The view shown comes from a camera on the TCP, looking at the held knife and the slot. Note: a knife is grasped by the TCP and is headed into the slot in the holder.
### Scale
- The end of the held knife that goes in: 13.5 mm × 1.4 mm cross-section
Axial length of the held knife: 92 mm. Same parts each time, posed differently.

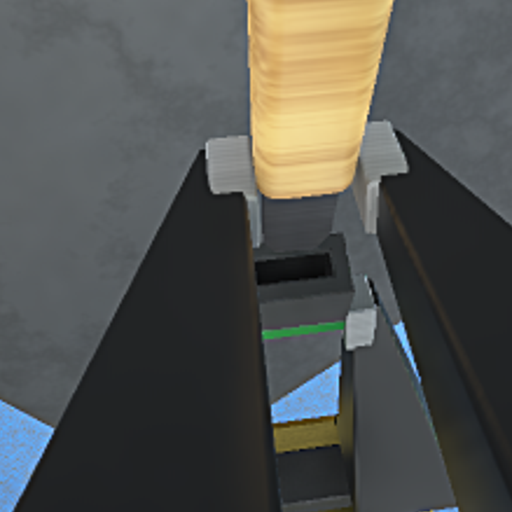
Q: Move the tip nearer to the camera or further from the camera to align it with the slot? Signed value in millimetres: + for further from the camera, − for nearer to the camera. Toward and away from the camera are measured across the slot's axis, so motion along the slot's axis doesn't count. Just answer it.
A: 0.0

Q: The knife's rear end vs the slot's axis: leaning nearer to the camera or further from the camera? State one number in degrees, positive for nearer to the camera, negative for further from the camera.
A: 0.0

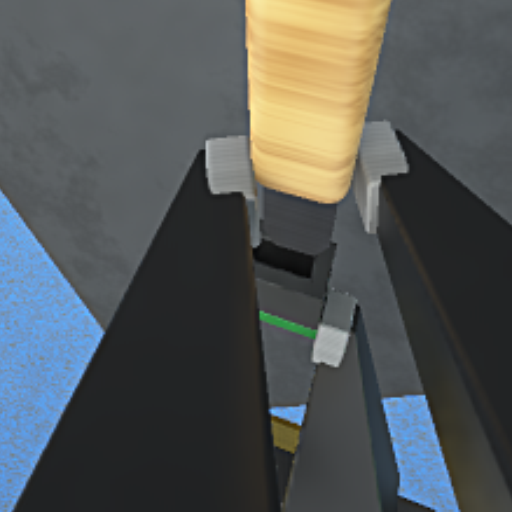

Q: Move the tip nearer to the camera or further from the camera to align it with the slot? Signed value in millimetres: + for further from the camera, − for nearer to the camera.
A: 2.0

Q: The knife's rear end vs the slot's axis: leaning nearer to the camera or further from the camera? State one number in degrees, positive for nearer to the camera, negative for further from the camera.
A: 0.0

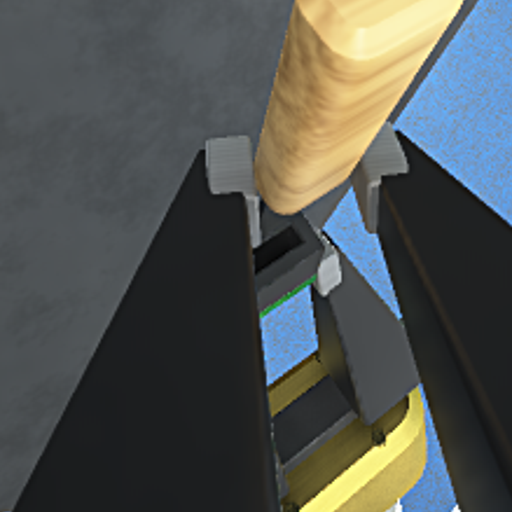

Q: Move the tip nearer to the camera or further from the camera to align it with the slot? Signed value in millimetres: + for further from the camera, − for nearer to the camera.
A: 0.9

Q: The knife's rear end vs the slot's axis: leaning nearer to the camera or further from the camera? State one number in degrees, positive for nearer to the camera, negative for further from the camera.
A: 5.0

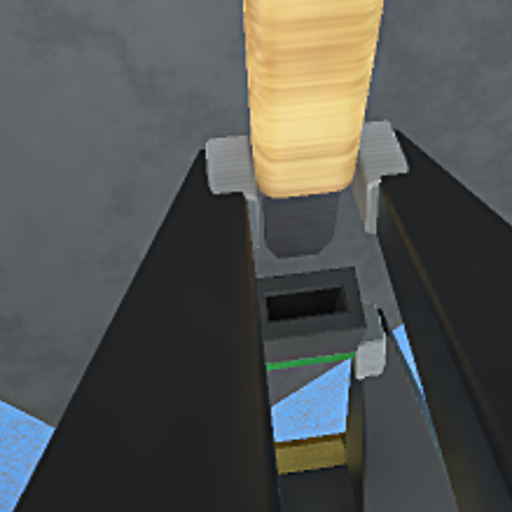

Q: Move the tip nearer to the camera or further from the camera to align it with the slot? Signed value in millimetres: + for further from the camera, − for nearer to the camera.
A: -4.2

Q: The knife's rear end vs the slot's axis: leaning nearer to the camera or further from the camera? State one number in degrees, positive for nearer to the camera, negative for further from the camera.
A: -2.6

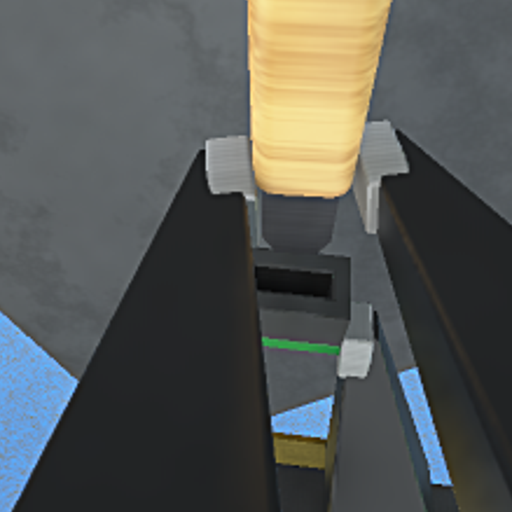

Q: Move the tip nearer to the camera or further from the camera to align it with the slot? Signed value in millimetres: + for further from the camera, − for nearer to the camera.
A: -2.2

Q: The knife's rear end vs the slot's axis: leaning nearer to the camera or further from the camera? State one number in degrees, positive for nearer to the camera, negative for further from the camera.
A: -0.8

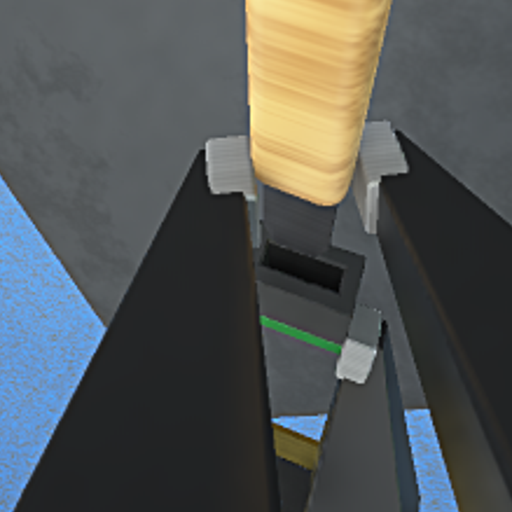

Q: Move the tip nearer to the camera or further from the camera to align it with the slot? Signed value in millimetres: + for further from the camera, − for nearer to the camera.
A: -0.8

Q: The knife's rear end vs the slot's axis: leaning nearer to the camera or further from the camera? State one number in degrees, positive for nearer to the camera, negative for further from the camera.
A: 0.4
